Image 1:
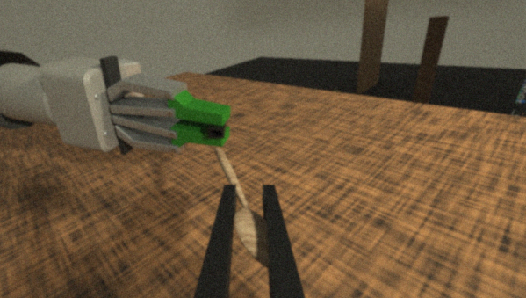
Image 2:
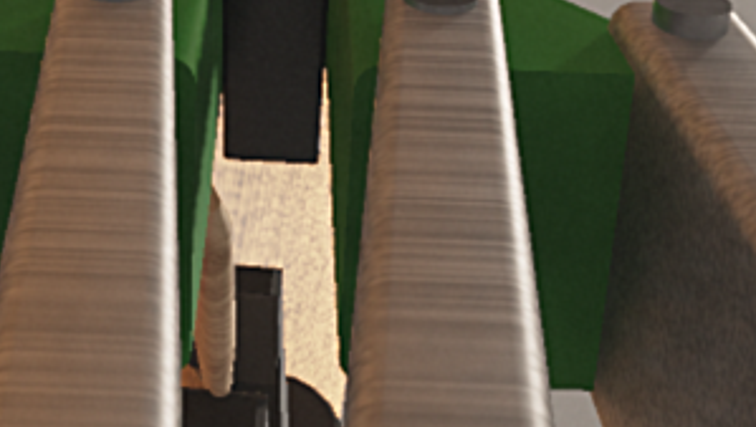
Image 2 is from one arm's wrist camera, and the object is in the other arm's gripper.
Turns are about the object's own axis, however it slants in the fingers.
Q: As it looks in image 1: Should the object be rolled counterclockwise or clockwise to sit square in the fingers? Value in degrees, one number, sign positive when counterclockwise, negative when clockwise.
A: 32

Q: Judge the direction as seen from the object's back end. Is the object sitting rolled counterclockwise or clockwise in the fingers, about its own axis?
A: Clockwise

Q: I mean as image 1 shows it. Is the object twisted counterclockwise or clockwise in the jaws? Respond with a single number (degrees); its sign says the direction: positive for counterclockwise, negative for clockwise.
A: -32
